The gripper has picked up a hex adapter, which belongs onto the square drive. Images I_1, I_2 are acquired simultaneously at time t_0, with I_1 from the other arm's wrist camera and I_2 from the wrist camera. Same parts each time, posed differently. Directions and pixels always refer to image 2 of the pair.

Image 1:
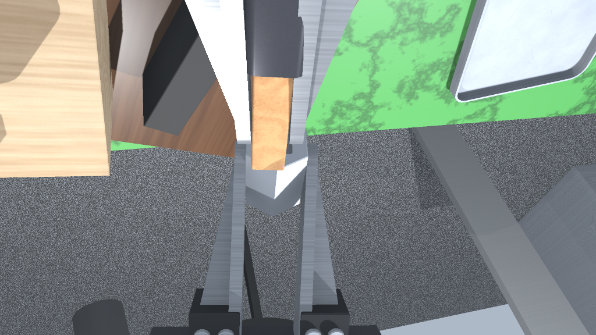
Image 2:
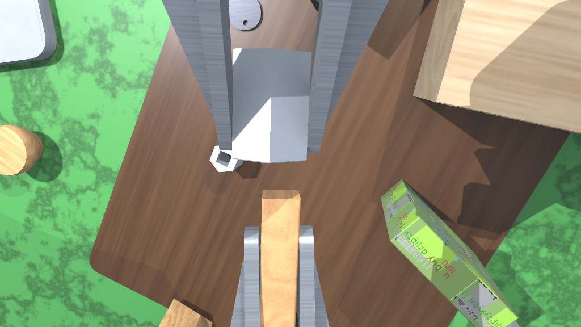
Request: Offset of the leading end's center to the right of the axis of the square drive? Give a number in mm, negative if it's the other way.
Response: -3.4
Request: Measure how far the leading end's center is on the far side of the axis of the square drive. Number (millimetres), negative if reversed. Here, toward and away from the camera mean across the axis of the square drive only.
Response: 12.4
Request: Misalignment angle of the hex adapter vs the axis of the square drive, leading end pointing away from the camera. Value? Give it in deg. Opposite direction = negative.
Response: 0
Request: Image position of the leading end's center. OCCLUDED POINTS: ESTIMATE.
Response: (269, 156)
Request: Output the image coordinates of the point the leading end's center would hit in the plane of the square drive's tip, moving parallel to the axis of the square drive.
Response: (268, 183)
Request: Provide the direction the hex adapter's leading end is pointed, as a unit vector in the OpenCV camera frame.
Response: [-0.04, 0.98, 0.17]

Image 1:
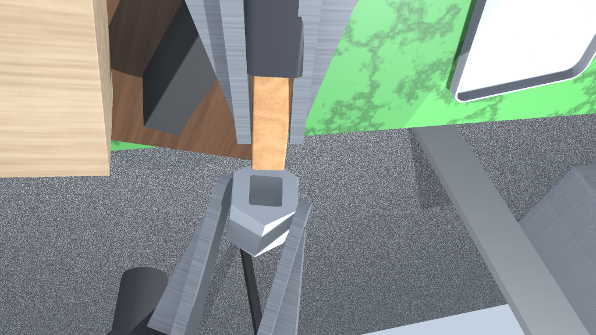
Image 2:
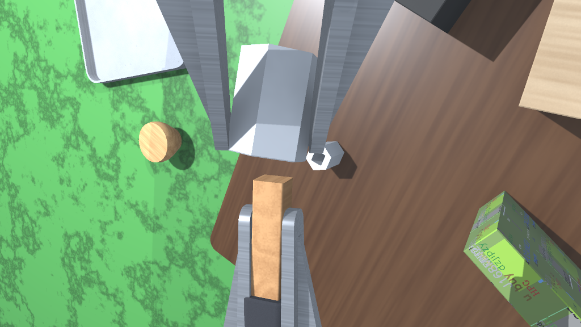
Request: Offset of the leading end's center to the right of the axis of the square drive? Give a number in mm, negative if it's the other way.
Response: -2.2
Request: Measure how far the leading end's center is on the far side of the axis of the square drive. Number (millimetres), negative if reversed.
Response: -6.3
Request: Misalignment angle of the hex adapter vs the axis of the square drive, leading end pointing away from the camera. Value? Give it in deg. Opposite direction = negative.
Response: -5
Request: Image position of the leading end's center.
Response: (266, 155)
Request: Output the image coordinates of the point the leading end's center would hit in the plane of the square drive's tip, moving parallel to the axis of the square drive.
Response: (265, 183)
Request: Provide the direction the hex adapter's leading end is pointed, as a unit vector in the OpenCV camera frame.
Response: [-0.16, 0.98, 0.07]

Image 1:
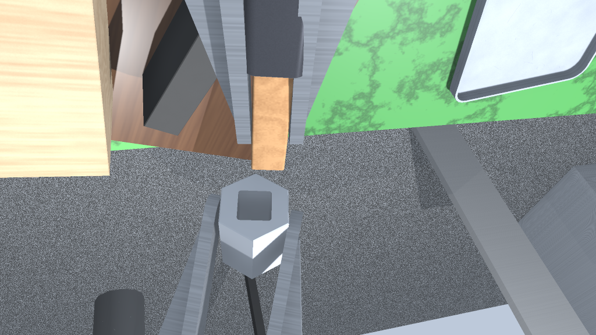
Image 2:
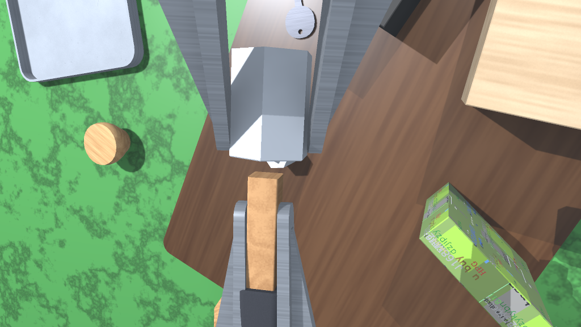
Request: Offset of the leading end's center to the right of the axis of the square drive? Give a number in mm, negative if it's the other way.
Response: 0.9
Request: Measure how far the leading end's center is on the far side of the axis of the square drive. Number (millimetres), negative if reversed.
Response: -12.3
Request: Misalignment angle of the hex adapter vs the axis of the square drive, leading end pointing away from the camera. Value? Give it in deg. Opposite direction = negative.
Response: -2
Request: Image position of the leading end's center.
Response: (269, 156)
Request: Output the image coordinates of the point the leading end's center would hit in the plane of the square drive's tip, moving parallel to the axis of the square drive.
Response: (268, 183)
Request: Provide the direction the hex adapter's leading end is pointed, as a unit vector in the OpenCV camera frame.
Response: [-0.04, 0.99, 0.14]
